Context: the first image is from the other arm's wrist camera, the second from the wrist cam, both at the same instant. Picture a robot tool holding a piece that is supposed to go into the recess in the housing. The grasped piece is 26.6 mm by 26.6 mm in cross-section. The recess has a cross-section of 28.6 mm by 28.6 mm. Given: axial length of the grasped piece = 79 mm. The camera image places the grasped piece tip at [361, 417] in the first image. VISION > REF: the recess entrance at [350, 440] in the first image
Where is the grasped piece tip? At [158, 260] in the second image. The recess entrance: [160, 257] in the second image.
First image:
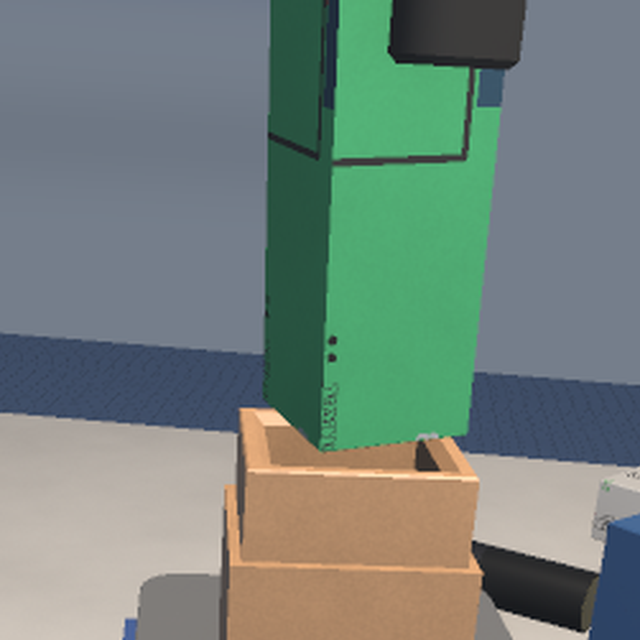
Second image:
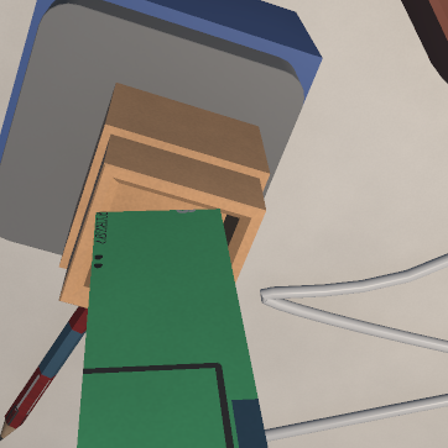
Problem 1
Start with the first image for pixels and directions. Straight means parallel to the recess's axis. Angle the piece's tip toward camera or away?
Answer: toward

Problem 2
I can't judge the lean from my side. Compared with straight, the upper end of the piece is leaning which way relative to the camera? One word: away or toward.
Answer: toward
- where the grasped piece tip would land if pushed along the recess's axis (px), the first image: [359, 439]
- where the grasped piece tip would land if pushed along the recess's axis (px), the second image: [158, 250]

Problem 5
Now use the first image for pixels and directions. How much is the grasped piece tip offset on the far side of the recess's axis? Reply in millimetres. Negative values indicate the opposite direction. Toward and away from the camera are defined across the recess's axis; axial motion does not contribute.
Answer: 1

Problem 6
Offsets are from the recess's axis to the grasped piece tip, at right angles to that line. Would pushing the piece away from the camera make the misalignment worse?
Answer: Yes
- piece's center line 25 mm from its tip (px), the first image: [370, 271]
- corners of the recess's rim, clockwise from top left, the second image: [117, 187], [240, 222], [199, 322], [82, 291]

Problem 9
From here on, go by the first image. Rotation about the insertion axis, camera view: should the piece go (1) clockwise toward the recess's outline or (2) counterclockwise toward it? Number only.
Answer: 1
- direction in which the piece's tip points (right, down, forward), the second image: [-0.09, -0.39, 0.91]
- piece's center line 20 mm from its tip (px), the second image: [161, 324]

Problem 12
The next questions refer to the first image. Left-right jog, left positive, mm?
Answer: 2 mm

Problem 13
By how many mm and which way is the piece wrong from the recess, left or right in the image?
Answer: 2 mm right

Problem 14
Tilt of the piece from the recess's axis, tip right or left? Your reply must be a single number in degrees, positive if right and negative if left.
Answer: 1

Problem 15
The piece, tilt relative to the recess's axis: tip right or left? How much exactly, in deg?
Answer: 1° right
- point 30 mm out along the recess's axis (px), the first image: [365, 262]

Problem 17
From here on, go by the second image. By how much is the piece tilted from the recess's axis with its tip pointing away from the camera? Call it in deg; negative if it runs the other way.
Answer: -3

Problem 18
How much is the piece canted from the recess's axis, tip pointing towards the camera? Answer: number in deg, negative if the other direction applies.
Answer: 3
